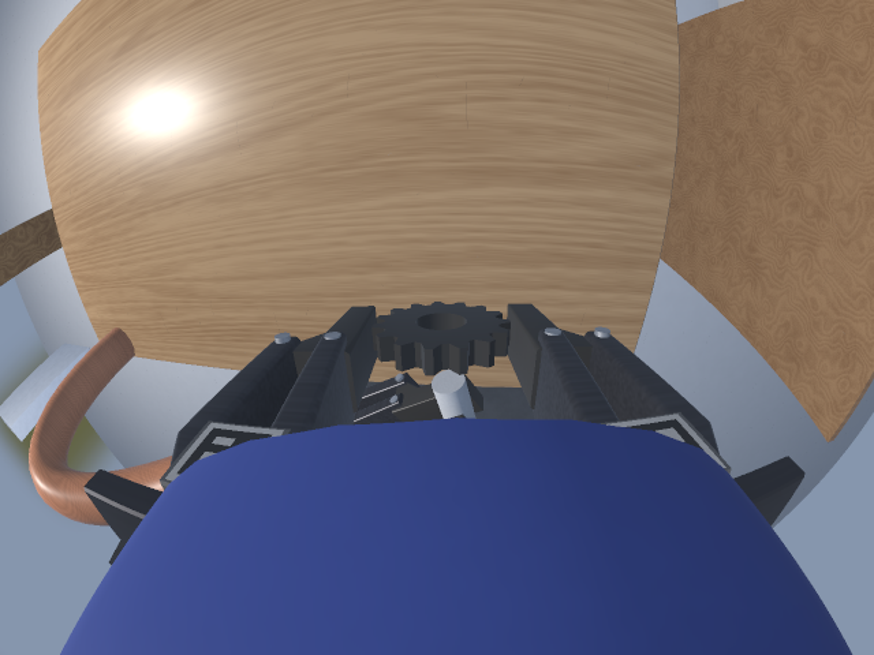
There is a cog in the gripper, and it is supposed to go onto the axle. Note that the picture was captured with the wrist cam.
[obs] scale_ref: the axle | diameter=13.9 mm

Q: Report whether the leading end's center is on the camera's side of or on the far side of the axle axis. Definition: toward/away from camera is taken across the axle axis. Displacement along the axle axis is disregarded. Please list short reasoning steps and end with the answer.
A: Leading end at [441, 343], axle at [448, 381]
Gap along the axis ≈ 20.1 mm
Pushed straight on, it lands at [453, 382]
Its miss has a component of 2.7 px towards the camera
Scale that way ≈ 1.7 px/mm
Offset = 2.7 / 1.7 = 1.6 mm
=> Camera's side
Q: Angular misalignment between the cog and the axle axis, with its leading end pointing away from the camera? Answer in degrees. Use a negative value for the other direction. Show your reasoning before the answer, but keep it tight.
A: Leading end at [441, 343]
10 mm back along its center line: [441, 317]
If it were straight, that would be at [434, 321]
The difference has a component of 3.2 px away from the camera
At about 1.54 px/mm, that's 3.2 / 1.54 = 2.1 mm
Its back end leans asin(2.1 / 10) = 12° that way, so its leading end points towards the camera
=> -12
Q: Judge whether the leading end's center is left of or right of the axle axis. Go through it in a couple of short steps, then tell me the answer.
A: Leading end at [441, 343], axle at [448, 381]
Gap along the axis ≈ 20.1 mm
Pushed straight on, it lands at [453, 382]
Its miss has a component of 4.7 px right
Scale that way ≈ 2.5 px/mm
Offset = 4.7 / 2.5 = 1.9 mm
=> Right
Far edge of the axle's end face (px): [444, 370]
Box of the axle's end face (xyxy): [431, 369, 464, 393]
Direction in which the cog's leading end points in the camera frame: [0.02, 0.94, 0.35]
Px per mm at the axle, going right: 2.5
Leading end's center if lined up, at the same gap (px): [435, 342]
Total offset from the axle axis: 2.4 mm
